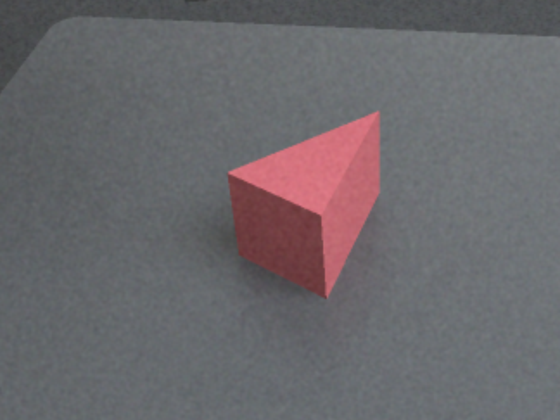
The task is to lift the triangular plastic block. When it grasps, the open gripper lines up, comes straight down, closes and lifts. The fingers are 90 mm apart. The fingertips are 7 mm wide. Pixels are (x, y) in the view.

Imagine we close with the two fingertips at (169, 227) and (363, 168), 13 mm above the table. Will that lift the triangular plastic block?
No.
